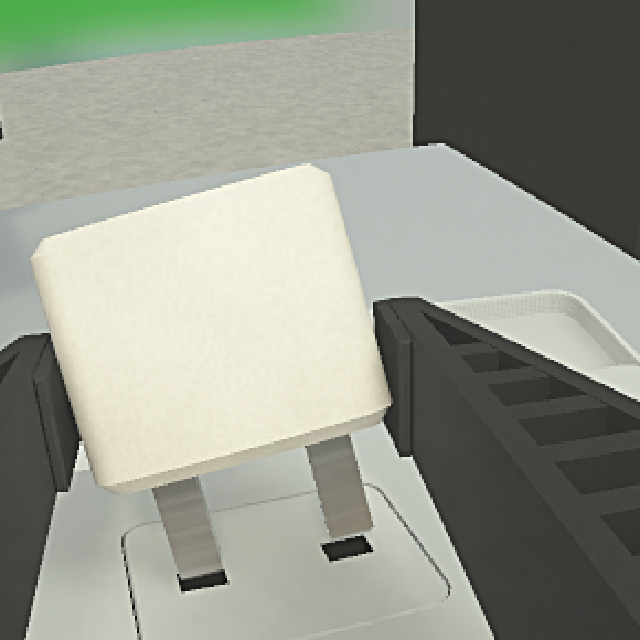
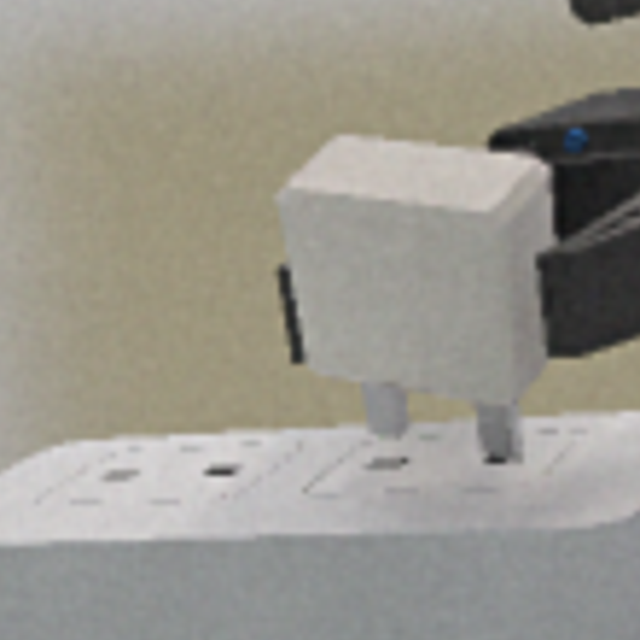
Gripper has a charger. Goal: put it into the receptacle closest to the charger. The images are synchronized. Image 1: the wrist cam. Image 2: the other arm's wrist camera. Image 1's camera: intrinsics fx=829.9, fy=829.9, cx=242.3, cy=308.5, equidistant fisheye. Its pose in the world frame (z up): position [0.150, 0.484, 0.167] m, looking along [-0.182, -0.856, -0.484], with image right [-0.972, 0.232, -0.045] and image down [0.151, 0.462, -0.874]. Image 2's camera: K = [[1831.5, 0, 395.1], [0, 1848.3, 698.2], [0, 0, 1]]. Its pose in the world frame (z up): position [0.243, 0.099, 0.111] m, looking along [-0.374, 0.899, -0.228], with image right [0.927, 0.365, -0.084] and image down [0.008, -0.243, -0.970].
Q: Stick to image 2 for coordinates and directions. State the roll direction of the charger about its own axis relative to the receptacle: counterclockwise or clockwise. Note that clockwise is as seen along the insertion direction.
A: Clockwise
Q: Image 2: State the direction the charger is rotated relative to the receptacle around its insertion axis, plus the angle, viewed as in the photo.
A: clockwise, 9°
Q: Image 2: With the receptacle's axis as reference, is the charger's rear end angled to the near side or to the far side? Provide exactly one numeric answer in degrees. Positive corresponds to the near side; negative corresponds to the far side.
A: 20
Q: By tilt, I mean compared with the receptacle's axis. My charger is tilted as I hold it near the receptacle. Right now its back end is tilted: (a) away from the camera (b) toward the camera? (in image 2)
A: b
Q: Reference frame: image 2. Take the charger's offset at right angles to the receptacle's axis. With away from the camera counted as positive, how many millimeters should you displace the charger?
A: -1.4 mm
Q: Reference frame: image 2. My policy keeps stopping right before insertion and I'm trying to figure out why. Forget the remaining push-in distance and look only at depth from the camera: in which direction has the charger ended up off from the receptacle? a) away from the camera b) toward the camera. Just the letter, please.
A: a
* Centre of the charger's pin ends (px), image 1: (277,553)
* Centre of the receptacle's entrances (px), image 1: (275,563)
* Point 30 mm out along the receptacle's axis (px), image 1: (260,378)
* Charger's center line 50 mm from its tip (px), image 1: (180,212)
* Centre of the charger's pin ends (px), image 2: (445,442)
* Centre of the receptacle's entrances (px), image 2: (445,461)
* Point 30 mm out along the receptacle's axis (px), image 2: (421,289)
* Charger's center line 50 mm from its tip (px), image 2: (411,177)
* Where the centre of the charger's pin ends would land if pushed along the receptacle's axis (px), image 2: (447,458)
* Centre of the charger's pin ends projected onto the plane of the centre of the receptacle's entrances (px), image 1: (278,569)
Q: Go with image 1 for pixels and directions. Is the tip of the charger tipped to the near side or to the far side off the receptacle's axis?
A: Near side
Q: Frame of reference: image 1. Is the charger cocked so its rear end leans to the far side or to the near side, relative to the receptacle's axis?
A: Far side
